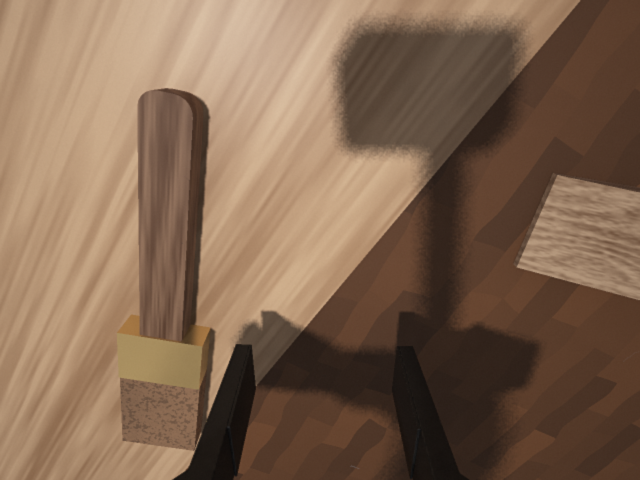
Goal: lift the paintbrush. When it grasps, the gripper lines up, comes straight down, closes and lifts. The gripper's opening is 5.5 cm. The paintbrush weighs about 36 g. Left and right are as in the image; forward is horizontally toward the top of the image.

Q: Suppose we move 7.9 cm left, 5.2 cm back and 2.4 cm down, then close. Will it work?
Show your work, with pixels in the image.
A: Open fingertips: [116, 408] and [223, 410]
Their height above the table: 0.4 cm
Way in: clear.
The fingers overlap it by 0.8 cm from their tips.
Width at the pads: 4.0 cm
Once gripped, the pads press on it about 5° from head-on.
Weight: about 36 g
Center of mass: [166, 326], 5.6 cm horizontally from the middle of where it's gripped
The pads can hold that.
Answer: Yes.
